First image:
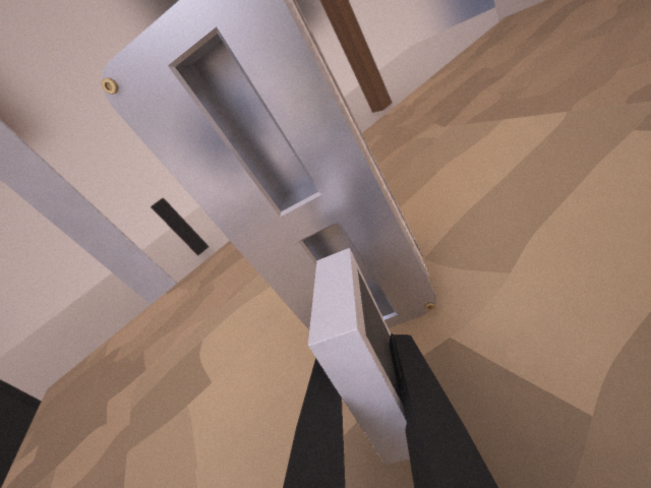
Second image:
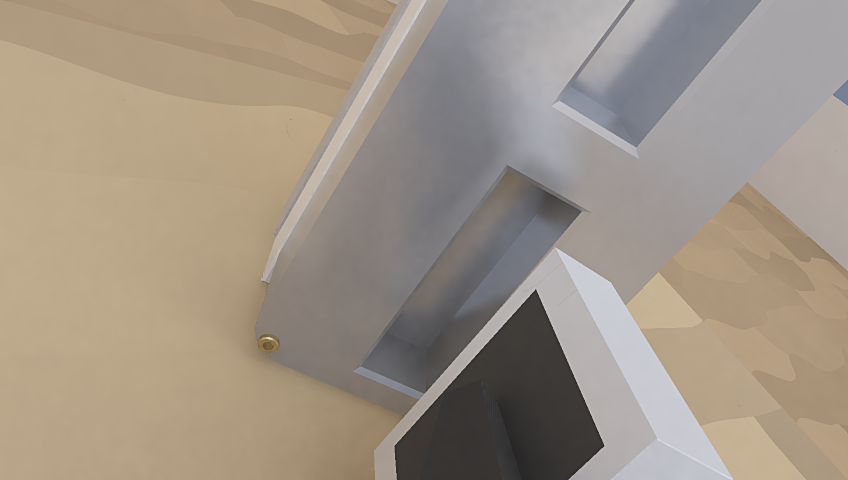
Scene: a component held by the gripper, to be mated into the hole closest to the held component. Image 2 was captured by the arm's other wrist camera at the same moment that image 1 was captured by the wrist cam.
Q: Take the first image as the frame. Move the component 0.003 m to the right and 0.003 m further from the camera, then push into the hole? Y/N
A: No. That move goes the wrong way. Tilt the component's rear end 7° further from the camera, pivoting on its leading end. Turn it 5° anticlockwise, as seen from its rear end. Move the component 0.003 m to the left and 0.003 m further from the camera. Then push it straight in.
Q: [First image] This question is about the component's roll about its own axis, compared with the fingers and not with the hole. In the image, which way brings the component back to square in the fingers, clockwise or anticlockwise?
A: clockwise
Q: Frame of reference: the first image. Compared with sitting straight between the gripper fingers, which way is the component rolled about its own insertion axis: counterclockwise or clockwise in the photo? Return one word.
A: counterclockwise
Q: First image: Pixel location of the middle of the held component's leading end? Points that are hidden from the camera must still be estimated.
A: x=361, y=308
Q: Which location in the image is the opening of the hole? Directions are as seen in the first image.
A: x=352, y=280
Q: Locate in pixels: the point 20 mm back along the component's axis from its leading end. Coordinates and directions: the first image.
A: x=364, y=340
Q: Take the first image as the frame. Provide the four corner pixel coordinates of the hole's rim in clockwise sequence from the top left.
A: x=301, y=242, x=338, y=224, x=395, y=313, x=363, y=326
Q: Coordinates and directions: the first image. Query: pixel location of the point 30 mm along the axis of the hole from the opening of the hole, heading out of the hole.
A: x=356, y=324
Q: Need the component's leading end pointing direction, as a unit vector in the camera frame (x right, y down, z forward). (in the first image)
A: [0.02, -0.44, 0.90]
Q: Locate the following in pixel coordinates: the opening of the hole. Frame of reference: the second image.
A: x=462, y=298
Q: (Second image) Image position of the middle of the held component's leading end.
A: x=485, y=370
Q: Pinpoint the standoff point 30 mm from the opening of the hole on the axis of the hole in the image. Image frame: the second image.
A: x=468, y=392
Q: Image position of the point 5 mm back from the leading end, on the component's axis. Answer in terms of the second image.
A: x=489, y=387
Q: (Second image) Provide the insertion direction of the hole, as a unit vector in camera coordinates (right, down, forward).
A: [0.01, -0.55, 0.84]
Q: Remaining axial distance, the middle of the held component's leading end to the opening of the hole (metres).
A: 0.023 m
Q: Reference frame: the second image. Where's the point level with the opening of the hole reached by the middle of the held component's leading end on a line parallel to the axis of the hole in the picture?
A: x=478, y=301
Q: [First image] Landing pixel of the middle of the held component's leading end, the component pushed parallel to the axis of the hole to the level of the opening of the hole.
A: x=357, y=276
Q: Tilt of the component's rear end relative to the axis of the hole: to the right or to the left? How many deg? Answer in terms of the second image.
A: 6° right
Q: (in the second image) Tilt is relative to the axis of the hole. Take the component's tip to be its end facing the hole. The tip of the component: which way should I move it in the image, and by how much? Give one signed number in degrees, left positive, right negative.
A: -6°
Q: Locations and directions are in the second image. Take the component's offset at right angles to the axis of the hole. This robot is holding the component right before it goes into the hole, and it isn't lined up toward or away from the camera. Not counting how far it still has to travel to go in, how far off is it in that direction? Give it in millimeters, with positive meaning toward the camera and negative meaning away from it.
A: -1 mm
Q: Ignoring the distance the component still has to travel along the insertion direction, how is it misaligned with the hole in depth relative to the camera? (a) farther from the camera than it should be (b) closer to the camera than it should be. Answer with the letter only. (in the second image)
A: a
